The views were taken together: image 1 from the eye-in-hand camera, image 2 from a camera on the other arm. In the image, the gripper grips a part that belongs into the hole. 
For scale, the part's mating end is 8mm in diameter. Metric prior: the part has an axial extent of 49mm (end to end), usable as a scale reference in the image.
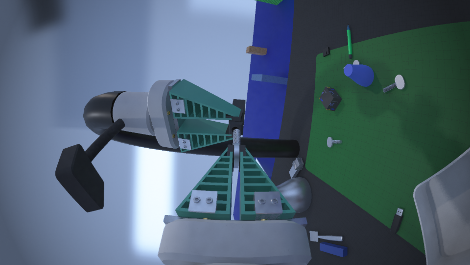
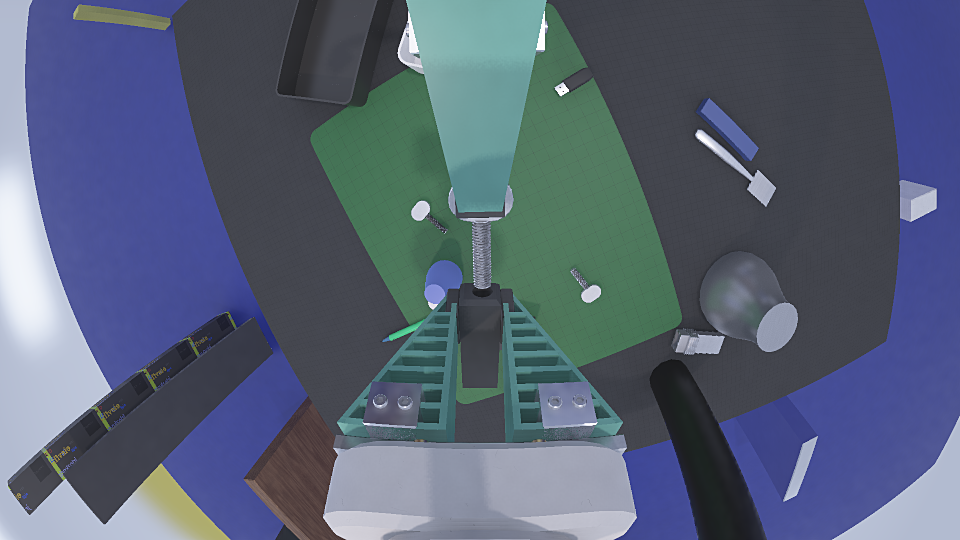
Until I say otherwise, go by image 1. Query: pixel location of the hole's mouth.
(235, 130)
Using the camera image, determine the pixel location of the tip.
(236, 131)
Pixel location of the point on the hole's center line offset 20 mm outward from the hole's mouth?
(233, 141)
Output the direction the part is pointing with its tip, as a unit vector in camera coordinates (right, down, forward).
[0.02, -0.59, 0.81]
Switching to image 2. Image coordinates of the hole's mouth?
(482, 291)
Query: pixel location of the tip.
(482, 284)
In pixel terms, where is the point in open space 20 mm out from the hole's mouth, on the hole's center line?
(482, 252)
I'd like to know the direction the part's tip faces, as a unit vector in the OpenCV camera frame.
[0.02, 0.88, 0.47]
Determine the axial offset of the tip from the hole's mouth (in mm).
2
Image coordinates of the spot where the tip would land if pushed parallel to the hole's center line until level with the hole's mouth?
(482, 288)
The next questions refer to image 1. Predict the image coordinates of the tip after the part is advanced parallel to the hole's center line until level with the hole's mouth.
(237, 130)
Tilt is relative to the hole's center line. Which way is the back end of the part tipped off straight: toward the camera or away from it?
The back end is tipped toward the camera.
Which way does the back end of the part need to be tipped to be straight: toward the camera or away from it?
The back end needs to be tipped away from the camera.
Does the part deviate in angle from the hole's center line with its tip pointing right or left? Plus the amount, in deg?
4° left
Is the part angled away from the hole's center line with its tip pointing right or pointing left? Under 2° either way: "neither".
left
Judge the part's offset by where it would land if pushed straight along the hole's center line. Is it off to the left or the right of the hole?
right
